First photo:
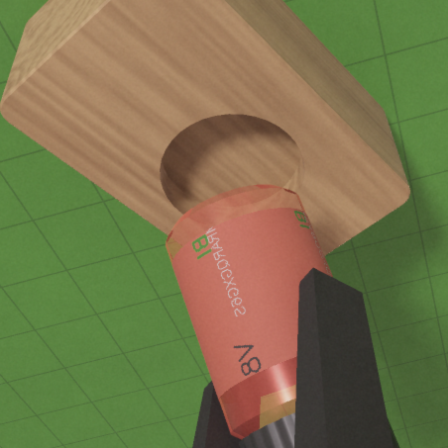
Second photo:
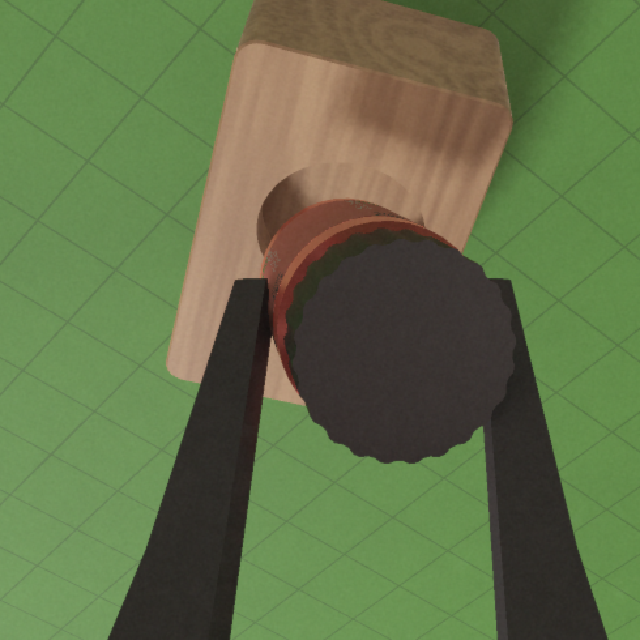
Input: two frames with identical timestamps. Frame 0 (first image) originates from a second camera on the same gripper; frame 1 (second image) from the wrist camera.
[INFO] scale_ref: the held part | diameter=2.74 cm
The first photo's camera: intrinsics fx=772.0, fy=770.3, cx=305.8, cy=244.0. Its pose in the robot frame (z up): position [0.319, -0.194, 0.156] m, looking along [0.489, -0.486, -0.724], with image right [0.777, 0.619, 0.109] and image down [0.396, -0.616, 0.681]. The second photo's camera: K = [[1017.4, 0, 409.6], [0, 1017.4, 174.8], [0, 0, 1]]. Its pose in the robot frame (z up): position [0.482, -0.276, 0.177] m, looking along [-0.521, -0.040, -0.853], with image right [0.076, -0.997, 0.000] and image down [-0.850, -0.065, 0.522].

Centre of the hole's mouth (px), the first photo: (233, 174)
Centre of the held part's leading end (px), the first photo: (230, 215)
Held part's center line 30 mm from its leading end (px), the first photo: (285, 358)
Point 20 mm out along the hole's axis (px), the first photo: (237, 240)
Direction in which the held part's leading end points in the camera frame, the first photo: [-0.36, -0.88, 0.31]
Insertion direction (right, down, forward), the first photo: [-0.11, -0.68, 0.72]
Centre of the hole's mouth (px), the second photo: (341, 234)
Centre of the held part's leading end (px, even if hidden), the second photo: (342, 279)
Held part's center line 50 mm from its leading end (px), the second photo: (401, 346)
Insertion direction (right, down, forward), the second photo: [0.00, -0.52, 0.85]
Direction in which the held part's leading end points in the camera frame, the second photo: [-0.20, -0.06, 0.98]
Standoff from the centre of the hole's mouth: 12 mm
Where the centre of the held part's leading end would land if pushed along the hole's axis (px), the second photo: (346, 237)
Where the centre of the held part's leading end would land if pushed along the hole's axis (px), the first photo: (228, 176)

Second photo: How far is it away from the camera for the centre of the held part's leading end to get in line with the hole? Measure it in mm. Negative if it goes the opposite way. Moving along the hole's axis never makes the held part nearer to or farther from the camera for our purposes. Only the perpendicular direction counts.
0

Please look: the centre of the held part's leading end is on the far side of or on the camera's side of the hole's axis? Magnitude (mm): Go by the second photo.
0 mm

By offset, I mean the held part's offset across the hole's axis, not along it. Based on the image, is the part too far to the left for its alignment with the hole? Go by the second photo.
No

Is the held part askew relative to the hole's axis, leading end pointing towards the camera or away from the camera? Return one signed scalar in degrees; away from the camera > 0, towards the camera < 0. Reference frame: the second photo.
29.3

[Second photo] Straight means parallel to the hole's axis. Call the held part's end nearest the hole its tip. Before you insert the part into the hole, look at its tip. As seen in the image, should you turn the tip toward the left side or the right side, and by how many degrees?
The right side, 8.6 degrees

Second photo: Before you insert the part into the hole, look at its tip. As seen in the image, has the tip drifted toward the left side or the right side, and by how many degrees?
The left side, 8.6 degrees

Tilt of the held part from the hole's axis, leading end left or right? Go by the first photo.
Left

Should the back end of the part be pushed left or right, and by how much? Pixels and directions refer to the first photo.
Left, 16.1°
